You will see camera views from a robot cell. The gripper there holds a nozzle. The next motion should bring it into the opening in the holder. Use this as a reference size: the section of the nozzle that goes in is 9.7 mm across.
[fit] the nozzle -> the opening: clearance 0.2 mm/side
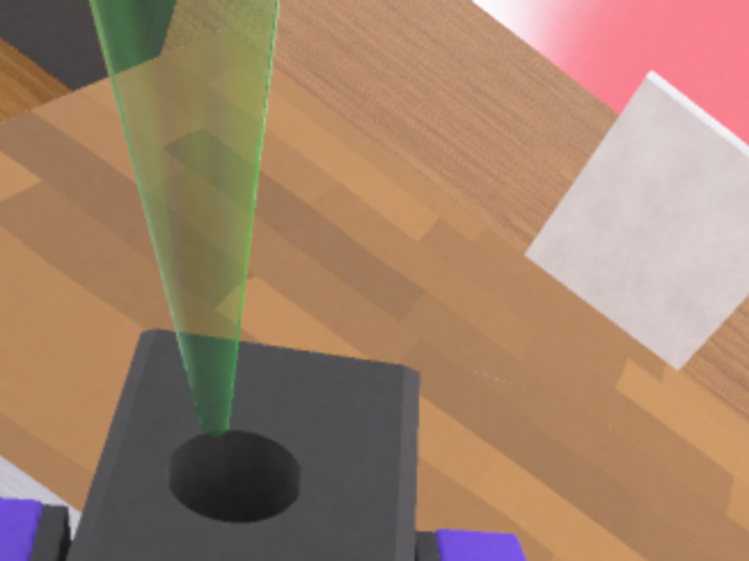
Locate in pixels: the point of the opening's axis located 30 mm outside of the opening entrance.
x=260, y=2
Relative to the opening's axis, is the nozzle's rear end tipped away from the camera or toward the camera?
Toward
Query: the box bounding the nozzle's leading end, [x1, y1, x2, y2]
[200, 415, 228, 437]
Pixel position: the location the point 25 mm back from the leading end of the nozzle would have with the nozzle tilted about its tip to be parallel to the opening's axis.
x=227, y=19
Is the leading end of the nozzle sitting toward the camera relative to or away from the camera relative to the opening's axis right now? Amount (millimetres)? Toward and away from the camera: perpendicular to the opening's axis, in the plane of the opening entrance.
Away, 0.3 mm
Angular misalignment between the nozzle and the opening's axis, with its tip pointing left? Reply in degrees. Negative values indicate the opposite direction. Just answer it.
-3.8
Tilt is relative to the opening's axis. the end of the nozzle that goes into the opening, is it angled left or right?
right
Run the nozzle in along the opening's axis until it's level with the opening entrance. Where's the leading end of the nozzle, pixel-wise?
x=213, y=470
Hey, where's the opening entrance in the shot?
x=234, y=474
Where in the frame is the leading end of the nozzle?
x=214, y=426
